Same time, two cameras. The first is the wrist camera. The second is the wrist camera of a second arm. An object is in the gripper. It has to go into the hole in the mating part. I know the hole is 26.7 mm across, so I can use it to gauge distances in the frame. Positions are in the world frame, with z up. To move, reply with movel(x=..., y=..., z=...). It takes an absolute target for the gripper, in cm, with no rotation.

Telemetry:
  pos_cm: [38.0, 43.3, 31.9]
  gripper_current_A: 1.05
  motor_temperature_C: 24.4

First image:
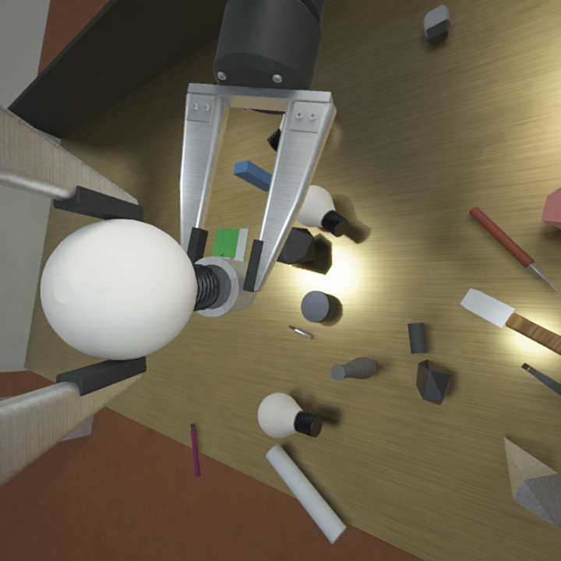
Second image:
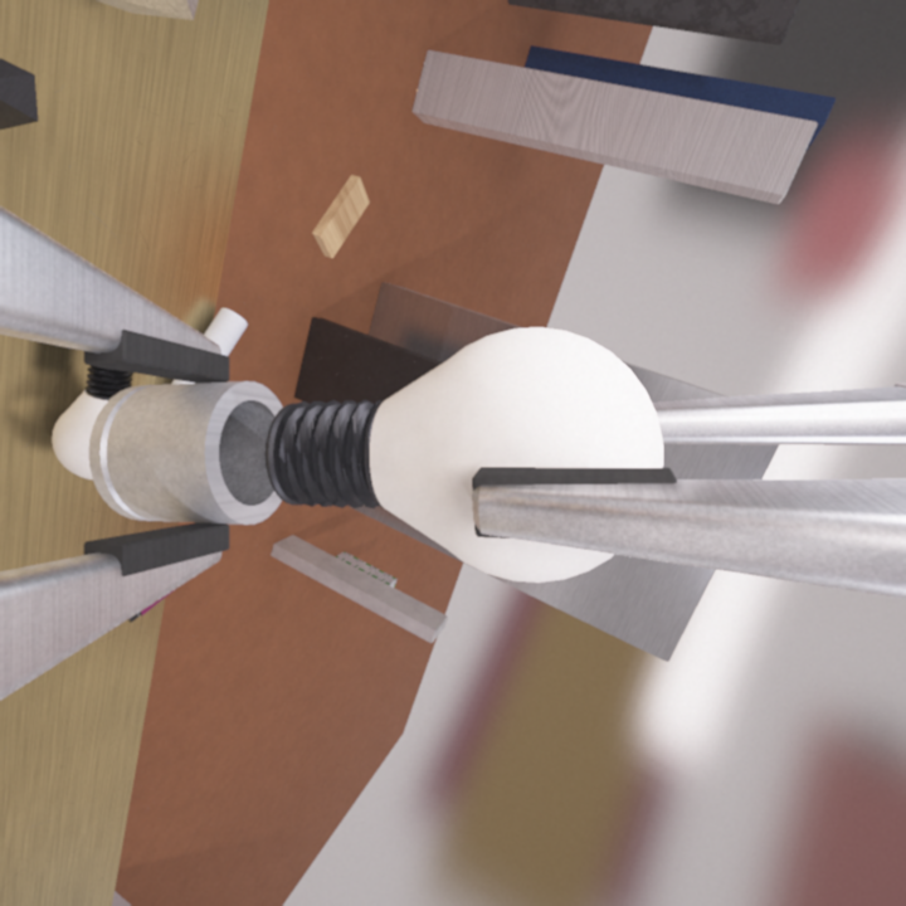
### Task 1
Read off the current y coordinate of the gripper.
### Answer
43.3

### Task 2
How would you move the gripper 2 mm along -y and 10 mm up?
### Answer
movel(x=38.0, y=43.1, z=32.9)

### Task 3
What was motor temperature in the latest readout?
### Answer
24.4 C
